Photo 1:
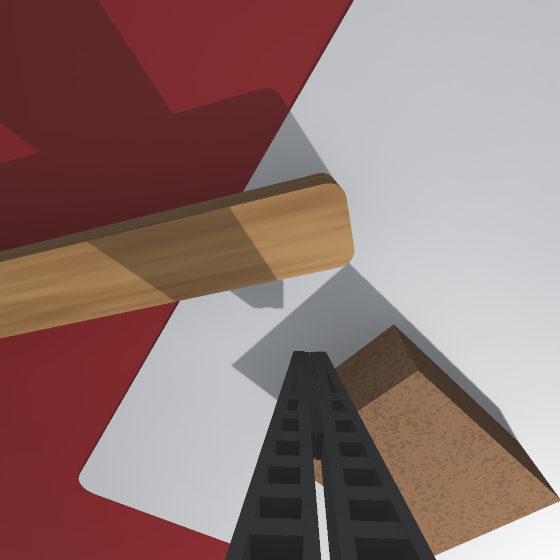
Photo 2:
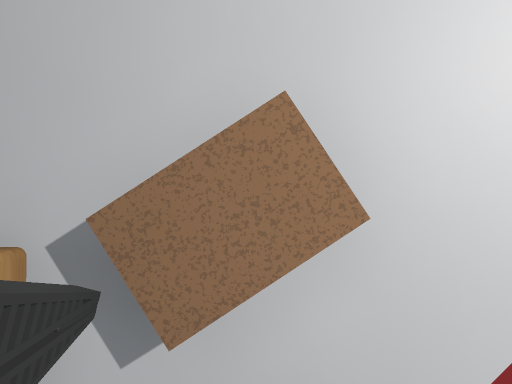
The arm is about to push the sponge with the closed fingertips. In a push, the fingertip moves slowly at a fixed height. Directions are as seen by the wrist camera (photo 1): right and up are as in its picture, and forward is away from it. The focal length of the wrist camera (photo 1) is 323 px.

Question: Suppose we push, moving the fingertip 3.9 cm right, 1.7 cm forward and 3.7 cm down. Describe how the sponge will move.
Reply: It slides along with almost no turn.

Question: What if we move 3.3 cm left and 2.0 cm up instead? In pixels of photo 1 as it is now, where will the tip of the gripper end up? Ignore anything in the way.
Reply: (227, 314)
